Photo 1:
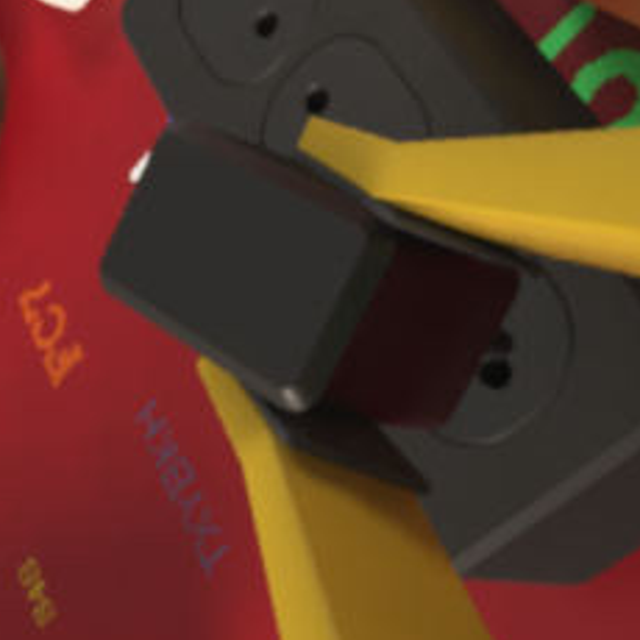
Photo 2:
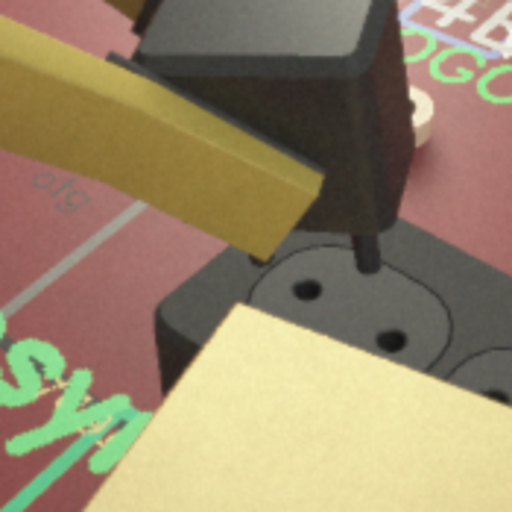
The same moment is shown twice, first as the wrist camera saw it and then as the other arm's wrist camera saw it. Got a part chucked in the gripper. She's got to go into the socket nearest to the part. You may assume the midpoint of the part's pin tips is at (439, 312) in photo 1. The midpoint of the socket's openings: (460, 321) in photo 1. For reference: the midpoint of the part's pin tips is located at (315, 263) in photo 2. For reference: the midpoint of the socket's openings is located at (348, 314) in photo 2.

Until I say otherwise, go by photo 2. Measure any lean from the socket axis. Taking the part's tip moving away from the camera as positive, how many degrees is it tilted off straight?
2°

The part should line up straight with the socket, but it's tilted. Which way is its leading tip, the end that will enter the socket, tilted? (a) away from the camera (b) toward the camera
a

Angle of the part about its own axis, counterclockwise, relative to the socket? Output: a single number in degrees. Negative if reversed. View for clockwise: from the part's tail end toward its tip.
+26

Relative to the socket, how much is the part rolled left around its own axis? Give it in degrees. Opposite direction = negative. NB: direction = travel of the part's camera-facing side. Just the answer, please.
-26

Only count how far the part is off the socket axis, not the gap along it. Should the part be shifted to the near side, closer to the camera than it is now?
No

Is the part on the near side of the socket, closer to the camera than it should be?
Yes

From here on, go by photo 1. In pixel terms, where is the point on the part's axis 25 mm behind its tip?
(346, 287)

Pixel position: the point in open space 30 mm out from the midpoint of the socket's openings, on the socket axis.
(326, 291)

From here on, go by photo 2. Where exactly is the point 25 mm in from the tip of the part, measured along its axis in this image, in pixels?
(291, 154)

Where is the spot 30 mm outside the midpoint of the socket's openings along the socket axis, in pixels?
(352, 188)

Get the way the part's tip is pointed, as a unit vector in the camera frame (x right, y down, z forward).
[0.21, 0.72, 0.66]

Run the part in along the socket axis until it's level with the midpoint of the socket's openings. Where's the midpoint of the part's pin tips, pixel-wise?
(315, 317)

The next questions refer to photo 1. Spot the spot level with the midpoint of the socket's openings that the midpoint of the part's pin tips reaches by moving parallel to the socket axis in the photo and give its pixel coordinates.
(496, 325)

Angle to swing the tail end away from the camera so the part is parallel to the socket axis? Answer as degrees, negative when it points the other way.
+9
